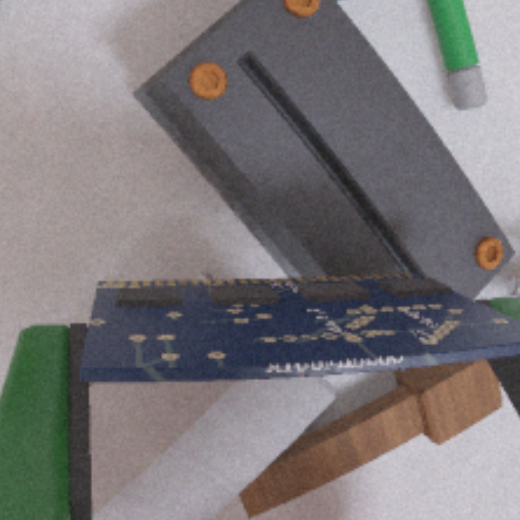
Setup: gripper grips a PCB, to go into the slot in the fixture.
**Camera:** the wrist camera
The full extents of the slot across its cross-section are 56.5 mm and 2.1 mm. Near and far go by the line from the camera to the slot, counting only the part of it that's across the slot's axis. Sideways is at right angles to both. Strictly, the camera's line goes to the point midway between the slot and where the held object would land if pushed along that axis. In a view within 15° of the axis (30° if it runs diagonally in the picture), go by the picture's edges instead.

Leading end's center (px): (263,282)
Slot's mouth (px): (346,183)
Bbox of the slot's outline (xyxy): [242, 56, 432, 297]
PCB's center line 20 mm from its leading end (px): (292,313)
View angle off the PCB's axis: 18 degrees
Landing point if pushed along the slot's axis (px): (260,280)
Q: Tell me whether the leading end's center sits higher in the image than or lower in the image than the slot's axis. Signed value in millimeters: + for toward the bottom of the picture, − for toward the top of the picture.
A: 21.3
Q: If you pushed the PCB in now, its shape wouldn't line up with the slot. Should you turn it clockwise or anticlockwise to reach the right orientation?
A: Turn it clockwise.
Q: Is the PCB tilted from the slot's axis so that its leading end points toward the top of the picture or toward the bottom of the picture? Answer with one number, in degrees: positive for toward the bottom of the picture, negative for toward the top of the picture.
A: -1
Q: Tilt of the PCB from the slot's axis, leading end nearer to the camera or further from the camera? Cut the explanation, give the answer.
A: Further
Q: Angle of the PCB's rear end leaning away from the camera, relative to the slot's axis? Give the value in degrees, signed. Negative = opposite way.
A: -3
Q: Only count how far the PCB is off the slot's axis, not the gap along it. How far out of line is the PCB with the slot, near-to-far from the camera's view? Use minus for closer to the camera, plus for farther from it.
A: -8.1 mm
